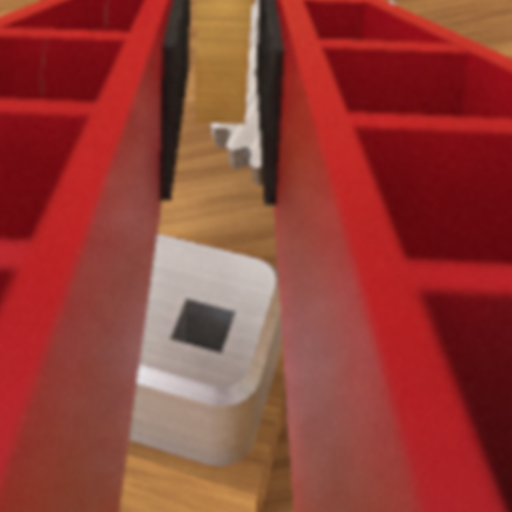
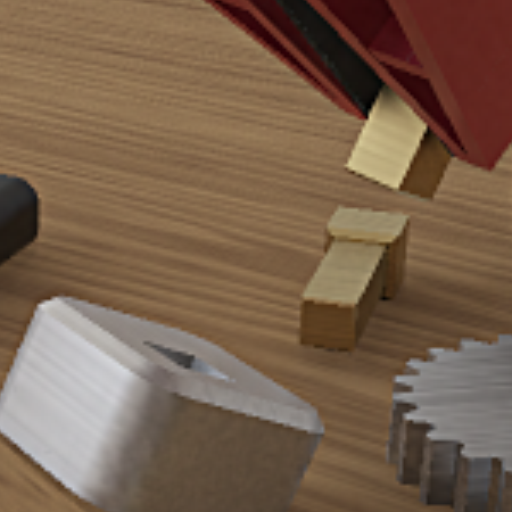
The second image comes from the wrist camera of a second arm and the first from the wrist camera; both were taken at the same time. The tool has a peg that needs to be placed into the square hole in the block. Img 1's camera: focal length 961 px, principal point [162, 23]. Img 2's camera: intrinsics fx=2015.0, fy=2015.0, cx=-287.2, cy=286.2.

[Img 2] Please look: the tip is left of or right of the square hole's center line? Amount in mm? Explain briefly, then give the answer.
Tip at [387, 187], square hole at [188, 361]
Gap along the axis ≈ 26.0 mm
Pushed straight in, it lands at [295, 386]
Its miss has a component of 107.3 px right
Scale that way ≈ 8.78 px/mm
Offset = 107.3 / 8.78 = 12.2 mm
Answer: 12.2 mm right
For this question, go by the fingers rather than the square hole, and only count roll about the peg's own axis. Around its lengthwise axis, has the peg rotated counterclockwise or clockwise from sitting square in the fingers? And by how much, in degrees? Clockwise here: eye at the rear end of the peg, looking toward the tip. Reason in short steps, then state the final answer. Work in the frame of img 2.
Across its tip, its midline runs from [364, 177] to [410, 197]
Square in the fingers, that would run from [364, 177] to [410, 197]
So it's rolled about 0°
Answer: 0 degrees
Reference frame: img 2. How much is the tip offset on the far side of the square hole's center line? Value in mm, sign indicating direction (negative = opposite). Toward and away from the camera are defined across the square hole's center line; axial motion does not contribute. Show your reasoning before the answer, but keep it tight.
Img 2: tip at [387, 187], square hole at [188, 361]
Img 1: tip at [220, 109], square hole at [203, 325]
Let g be the gap along the axis, d the offset away from img 2's camera, and s the offset to the right in img 2
s ≈ 12.2 mm
In img 2 it looks 28.1 mm out along the axis: 0.99 g + 0.16 d = 28.1
In img 1 it looks 31.7 mm out along the axis: 0.62 g + 0.66 d + 0.42 s = 31.7
Solving: g = 25.8 mm, d = 16.0 mm
Answer: 16.0
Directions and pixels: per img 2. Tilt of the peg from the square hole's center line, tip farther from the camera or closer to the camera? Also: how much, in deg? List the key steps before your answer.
If it were straight, the peg would be seen about 88° from end-on
It's seen about 88° from end-on
Its rear end leans 88 - 88 = 0°
Answer: 0 degrees
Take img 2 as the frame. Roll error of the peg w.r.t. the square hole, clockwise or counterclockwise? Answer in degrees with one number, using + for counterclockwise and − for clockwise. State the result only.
15
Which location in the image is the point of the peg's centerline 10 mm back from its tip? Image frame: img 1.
[222, 57]
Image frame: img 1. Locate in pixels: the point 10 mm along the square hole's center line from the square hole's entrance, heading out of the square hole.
[204, 280]
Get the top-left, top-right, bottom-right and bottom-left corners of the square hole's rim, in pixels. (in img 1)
[186, 298], [236, 311], [221, 353], [169, 339]
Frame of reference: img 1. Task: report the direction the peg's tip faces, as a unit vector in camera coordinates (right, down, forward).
[0.01, 0.82, 0.57]
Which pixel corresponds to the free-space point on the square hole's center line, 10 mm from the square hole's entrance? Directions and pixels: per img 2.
[223, 282]
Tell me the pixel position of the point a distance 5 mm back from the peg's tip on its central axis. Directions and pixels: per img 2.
[405, 148]
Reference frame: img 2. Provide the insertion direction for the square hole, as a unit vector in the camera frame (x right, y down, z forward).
[-0.36, 0.91, 0.21]
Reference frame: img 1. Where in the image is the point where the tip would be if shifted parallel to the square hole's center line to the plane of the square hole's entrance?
[216, 228]
